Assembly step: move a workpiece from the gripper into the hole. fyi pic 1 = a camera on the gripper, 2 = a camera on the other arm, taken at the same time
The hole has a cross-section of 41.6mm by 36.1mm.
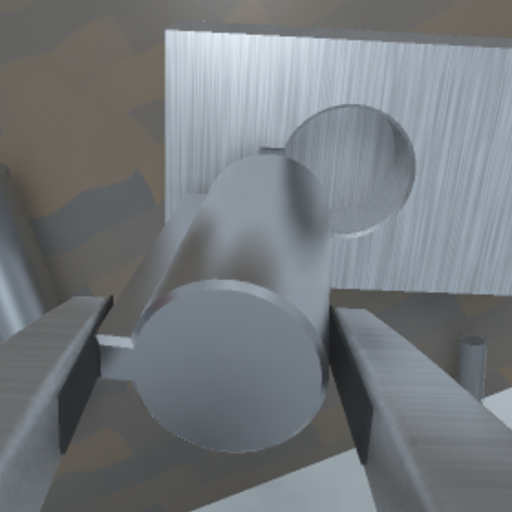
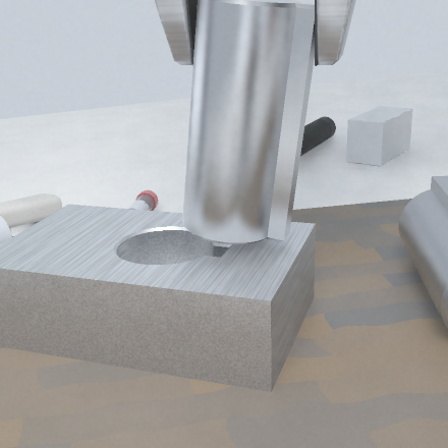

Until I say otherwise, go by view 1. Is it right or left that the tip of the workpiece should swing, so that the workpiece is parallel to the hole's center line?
Left
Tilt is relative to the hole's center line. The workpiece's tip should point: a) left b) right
a
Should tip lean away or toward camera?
toward
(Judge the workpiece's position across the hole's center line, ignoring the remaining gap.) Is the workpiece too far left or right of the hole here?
left
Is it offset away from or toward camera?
Away
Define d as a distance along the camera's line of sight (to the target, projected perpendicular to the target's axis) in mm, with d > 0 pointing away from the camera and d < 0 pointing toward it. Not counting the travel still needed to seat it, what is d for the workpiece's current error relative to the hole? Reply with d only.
2.4
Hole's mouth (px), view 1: (346, 174)
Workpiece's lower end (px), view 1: (267, 214)
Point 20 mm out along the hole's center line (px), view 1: (358, 197)
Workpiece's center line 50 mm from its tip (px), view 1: (246, 294)
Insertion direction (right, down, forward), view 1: [-0.01, -0.43, 0.90]
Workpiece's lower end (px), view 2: (227, 227)
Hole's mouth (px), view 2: (164, 244)
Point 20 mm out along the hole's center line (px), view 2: (161, 193)
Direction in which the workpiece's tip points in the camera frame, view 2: [-0.08, 0.91, 0.41]
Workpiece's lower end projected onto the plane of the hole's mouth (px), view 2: (228, 239)
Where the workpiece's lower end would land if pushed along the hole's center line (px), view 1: (266, 208)
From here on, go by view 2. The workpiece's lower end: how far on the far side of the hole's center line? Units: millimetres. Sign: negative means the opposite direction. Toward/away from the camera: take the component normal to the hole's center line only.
+2.2
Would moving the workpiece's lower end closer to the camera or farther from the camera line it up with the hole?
Closer
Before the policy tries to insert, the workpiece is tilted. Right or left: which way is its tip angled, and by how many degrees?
Left, 7 degrees
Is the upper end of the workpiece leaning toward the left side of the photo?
No
